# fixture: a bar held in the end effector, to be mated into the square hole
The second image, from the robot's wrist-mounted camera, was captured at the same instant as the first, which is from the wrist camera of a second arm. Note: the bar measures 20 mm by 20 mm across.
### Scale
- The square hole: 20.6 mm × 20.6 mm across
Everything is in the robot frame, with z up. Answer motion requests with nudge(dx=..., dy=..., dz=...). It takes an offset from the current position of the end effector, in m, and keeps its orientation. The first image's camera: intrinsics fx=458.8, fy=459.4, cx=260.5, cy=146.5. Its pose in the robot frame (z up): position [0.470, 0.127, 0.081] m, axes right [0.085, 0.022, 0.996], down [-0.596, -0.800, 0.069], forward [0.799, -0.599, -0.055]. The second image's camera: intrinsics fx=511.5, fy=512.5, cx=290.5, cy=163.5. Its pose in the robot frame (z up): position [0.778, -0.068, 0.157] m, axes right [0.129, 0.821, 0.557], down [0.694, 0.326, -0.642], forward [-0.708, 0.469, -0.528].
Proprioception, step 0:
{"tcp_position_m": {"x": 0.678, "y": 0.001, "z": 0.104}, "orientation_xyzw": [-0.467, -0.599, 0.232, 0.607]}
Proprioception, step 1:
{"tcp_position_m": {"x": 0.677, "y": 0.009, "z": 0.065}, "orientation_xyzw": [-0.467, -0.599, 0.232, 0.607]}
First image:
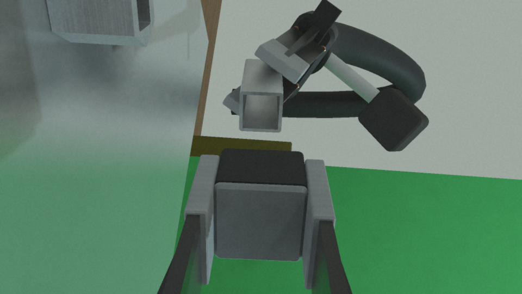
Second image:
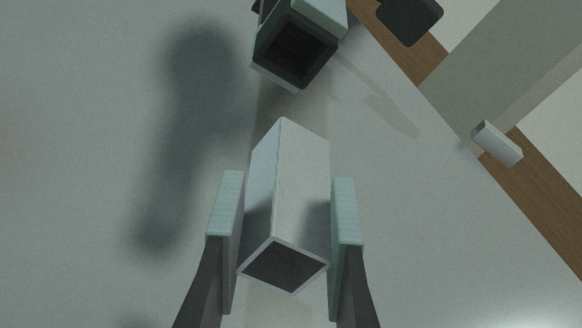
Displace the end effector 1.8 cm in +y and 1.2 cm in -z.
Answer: nudge(dx=0.000, dy=0.018, dz=-0.012)
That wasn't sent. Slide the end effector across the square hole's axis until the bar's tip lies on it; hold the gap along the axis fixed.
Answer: nudge(dx=0.000, dy=-0.002, dz=0.002)
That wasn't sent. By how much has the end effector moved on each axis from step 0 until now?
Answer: {"x": -0.001, "y": 0.008, "z": -0.039}
